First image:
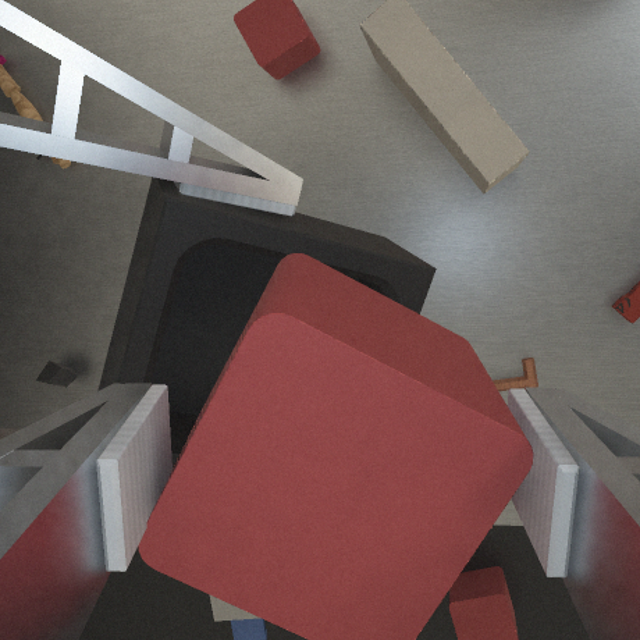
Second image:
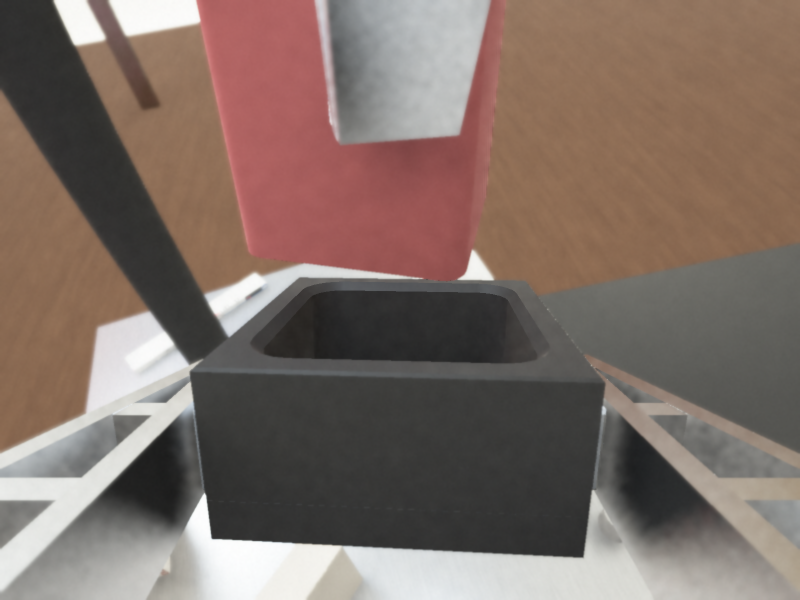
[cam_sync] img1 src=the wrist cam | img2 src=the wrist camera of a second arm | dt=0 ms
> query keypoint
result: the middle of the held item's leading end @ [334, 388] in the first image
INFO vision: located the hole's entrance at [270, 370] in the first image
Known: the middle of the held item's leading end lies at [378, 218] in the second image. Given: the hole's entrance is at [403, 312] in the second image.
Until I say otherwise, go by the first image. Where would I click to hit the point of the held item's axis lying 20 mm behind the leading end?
[332, 449]
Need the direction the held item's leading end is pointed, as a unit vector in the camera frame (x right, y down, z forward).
[0.01, -0.25, 0.97]
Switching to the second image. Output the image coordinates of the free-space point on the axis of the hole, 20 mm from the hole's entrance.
[404, 183]
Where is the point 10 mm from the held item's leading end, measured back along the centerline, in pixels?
[376, 158]
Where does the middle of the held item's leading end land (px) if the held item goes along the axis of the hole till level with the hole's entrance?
[380, 302]
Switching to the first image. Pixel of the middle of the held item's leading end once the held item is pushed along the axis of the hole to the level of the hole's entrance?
[307, 351]
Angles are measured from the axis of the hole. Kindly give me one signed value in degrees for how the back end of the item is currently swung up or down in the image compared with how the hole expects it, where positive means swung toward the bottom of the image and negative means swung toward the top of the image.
-5°
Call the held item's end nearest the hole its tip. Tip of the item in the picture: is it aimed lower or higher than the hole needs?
lower
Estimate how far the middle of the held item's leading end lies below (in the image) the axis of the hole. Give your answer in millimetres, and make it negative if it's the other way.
-2
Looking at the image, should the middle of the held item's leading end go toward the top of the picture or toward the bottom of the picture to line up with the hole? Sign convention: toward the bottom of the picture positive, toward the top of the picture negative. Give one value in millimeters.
2
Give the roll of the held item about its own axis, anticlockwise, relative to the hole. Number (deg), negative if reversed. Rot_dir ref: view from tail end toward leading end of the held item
-10
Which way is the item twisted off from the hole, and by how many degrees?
Clockwise, 10°
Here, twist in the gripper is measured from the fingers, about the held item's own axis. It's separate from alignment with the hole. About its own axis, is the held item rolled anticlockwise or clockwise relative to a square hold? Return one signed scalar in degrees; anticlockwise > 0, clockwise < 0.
-28
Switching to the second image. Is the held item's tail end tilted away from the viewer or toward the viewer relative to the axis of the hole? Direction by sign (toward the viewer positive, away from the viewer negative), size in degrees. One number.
20
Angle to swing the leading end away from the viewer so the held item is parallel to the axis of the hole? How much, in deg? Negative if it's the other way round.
-20
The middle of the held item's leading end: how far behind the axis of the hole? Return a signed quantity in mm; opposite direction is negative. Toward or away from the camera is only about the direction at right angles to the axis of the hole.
6
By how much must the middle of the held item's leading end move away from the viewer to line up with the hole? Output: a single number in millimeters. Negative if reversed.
-6
